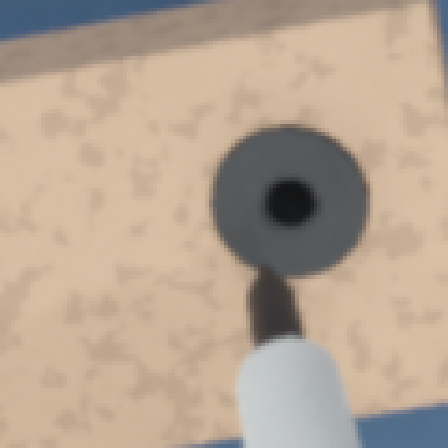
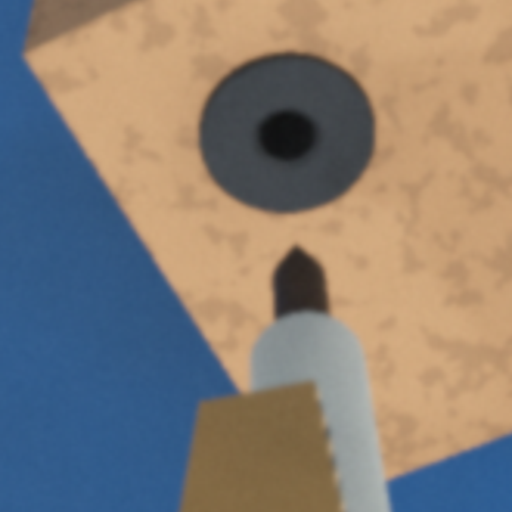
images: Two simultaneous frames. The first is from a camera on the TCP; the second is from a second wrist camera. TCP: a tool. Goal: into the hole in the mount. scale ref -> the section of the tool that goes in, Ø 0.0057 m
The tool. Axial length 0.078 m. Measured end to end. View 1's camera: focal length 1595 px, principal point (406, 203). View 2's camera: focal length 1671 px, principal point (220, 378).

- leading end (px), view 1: (263, 266)
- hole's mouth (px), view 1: (289, 205)
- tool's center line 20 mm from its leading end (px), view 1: (280, 346)
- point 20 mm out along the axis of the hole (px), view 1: (277, 266)
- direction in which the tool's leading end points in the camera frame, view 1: [-0.17, -0.39, 0.91]
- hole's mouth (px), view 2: (287, 139)
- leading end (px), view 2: (295, 247)
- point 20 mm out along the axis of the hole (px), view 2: (294, 231)
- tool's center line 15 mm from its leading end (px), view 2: (301, 305)
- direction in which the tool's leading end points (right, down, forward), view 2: [0.00, -0.46, 0.89]
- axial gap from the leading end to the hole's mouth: 20.7 mm
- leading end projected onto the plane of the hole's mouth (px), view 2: (289, 151)
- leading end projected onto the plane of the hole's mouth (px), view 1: (277, 204)
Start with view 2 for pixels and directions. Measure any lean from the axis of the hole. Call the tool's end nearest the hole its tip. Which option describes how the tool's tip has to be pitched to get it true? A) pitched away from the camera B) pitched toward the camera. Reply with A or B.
B
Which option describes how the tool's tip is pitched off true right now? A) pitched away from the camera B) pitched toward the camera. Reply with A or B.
A
